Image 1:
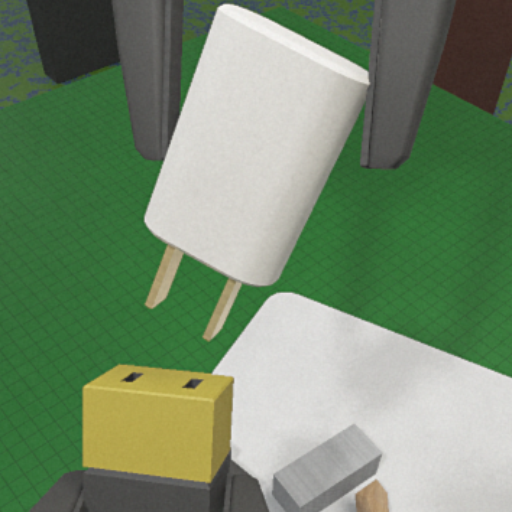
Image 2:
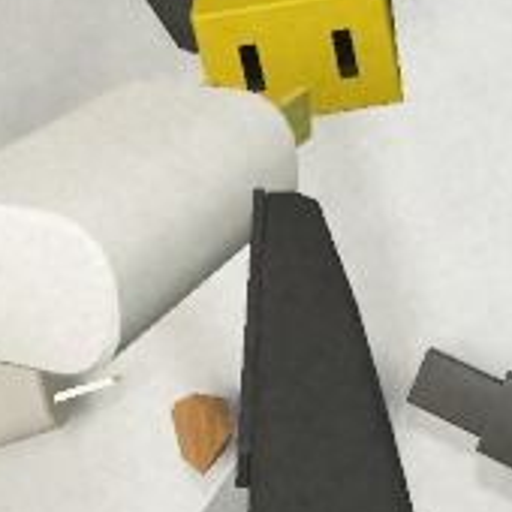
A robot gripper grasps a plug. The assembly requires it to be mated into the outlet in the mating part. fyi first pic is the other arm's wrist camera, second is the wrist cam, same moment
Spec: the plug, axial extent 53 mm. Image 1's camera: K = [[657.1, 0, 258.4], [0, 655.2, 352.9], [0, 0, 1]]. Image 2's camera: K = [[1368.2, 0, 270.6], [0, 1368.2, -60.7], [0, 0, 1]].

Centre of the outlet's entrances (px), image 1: (162, 380)
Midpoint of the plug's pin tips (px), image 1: (183, 318)
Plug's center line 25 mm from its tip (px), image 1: (231, 204)
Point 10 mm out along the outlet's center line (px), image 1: (163, 332)
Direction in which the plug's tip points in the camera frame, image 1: [-0.39, 0.78, 0.49]
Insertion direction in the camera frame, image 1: [-0.06, 0.97, 0.23]
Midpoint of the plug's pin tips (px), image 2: (260, 106)
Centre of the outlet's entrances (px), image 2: (298, 61)
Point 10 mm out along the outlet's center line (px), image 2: (297, 98)
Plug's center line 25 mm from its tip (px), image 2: (156, 177)
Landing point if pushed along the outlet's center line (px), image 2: (264, 55)
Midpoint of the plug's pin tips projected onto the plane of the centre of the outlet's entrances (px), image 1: (180, 384)

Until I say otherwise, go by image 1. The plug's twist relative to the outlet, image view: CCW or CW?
CW

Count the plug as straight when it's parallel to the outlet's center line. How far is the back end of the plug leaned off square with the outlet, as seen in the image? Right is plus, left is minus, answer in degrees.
18°

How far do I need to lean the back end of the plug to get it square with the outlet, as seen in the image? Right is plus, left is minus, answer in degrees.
-18°

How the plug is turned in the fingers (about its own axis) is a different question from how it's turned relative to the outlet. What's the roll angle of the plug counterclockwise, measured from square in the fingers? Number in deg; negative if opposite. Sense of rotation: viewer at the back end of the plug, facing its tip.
+6

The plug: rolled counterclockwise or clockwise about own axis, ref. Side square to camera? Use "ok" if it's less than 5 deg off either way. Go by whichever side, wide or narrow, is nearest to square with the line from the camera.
Clockwise

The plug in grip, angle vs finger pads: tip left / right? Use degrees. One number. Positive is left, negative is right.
+26

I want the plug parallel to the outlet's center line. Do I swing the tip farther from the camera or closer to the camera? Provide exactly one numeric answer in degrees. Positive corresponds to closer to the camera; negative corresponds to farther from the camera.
+21

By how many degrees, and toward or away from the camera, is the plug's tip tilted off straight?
21 degrees, away from the camera.

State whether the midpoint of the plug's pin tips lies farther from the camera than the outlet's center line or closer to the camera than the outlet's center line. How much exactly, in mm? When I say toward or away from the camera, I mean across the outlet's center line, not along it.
3 mm closer
